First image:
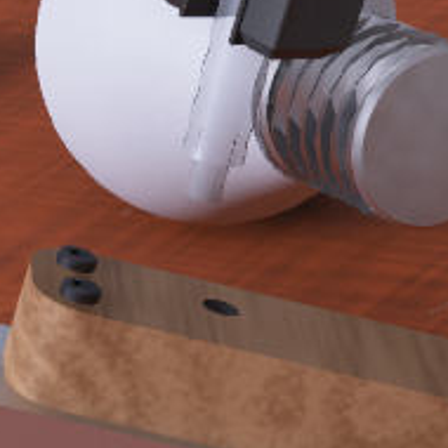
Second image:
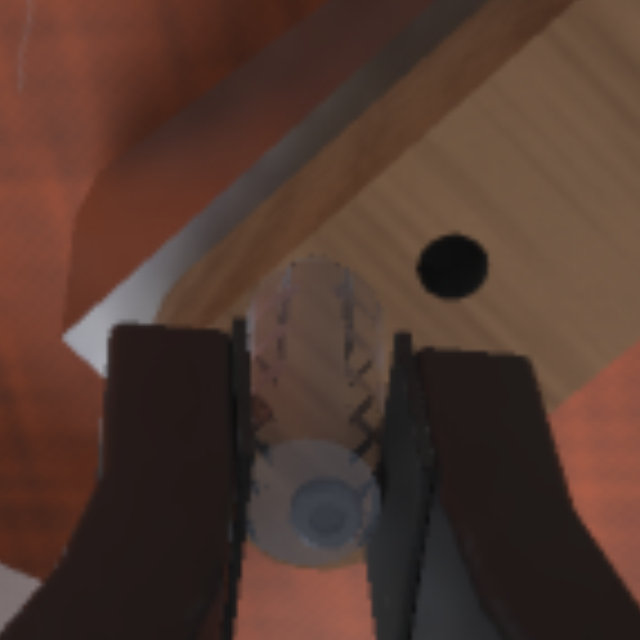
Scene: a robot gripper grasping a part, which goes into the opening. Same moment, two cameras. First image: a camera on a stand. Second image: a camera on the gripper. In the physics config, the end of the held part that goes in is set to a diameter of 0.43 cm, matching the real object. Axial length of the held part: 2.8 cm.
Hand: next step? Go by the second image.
Swing the part's rear end 3 deg right, pivoting on its tip. Move the part 8.4 mm right and 4.5 mm away from the camera. Then slide it straight in.
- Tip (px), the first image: (202, 196)
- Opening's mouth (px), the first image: (221, 307)
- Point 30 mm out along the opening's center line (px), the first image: (295, 70)
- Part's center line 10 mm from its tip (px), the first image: (222, 116)
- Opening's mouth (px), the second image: (452, 267)
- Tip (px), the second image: (316, 287)
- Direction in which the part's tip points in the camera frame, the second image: [0.05, -0.43, 0.90]
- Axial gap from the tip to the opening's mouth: 10.0 mm
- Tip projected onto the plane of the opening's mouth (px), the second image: (309, 225)
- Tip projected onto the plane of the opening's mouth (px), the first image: (178, 272)
